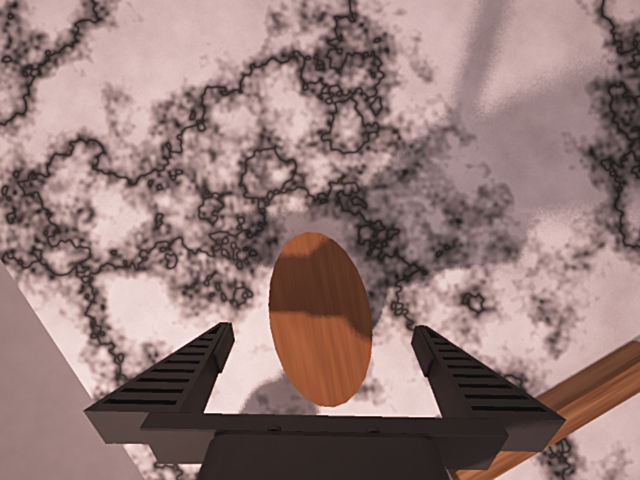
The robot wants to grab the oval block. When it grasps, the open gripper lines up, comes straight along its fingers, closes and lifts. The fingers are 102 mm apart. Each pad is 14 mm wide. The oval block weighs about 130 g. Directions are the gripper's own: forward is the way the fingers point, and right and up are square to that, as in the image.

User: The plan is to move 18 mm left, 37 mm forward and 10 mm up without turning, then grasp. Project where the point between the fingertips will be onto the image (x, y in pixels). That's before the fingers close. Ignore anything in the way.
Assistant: (296, 280)

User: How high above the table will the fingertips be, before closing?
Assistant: 21 mm

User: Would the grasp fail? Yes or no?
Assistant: No
